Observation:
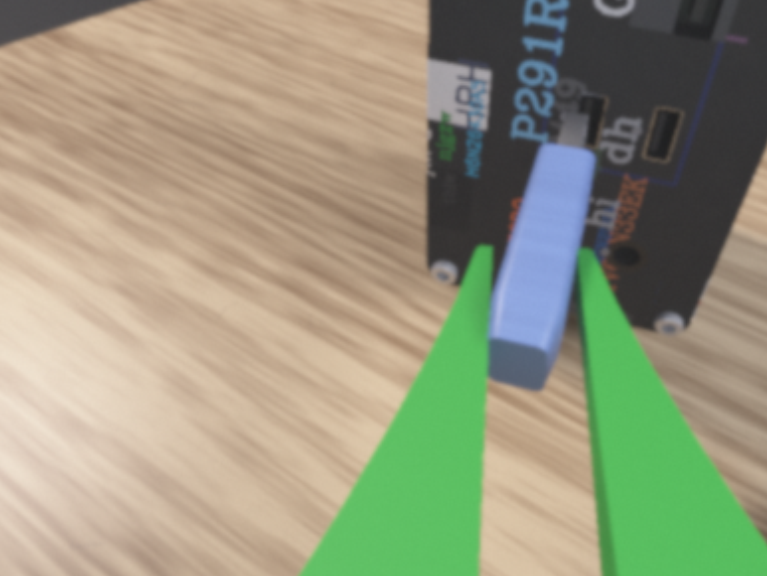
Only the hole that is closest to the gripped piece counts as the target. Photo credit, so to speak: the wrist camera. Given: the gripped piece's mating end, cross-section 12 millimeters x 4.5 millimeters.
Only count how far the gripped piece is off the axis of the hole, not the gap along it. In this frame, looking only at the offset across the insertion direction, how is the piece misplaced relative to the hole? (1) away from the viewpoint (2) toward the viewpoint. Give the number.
1
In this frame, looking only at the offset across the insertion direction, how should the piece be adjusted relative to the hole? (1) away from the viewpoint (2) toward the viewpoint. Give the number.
2
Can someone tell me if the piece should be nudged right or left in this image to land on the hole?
It should be nudged right.
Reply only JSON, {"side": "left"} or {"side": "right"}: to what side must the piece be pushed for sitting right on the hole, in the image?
{"side": "right"}
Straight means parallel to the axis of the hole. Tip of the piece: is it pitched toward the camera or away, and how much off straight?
Toward, 4°
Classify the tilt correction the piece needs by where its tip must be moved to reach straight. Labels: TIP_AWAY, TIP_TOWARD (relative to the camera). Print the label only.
TIP_AWAY
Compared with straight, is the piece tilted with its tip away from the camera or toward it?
It's tilted with its tip toward the camera.
